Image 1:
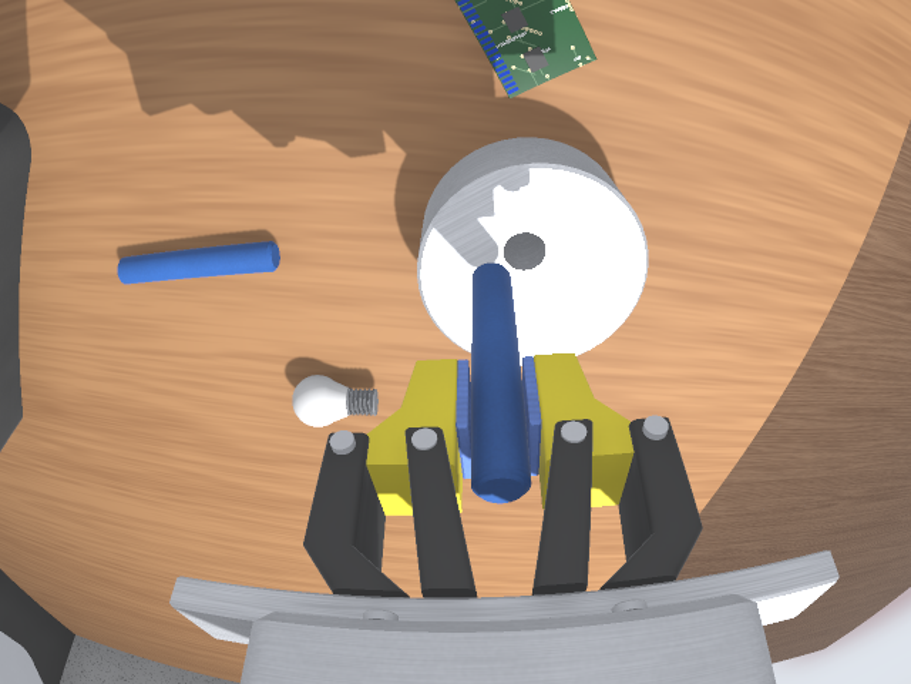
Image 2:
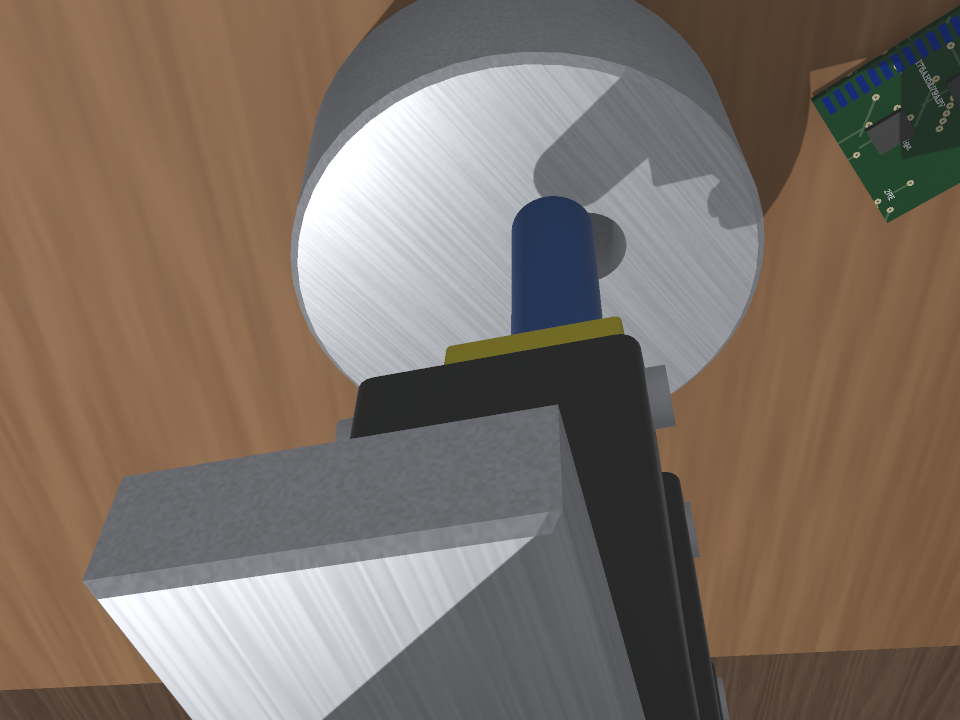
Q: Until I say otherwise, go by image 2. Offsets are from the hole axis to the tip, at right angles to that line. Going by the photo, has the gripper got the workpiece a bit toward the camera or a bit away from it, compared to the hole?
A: A bit toward the camera, 10.4 mm.
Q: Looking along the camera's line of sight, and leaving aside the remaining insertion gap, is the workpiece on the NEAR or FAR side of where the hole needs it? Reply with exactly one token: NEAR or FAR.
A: NEAR
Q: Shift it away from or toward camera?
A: Away
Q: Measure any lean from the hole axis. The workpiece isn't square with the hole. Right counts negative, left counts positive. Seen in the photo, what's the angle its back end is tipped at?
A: 2.3°
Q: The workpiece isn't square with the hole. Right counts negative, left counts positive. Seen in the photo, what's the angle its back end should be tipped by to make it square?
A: -2.3°
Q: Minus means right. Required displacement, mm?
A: -4.1 mm
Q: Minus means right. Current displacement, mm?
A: 4.1 mm
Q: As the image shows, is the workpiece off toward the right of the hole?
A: No
